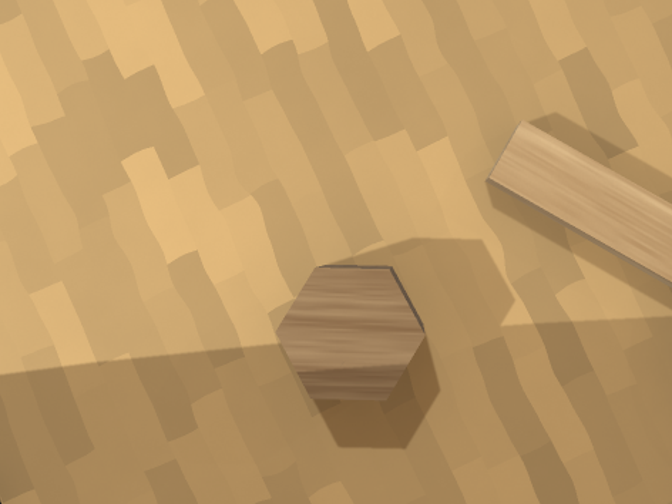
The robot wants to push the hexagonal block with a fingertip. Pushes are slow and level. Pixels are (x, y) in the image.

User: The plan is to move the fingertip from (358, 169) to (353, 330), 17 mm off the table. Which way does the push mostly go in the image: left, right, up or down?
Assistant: down

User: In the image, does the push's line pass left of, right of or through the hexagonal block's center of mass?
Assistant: Through it

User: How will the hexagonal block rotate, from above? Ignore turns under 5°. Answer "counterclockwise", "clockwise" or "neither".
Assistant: neither
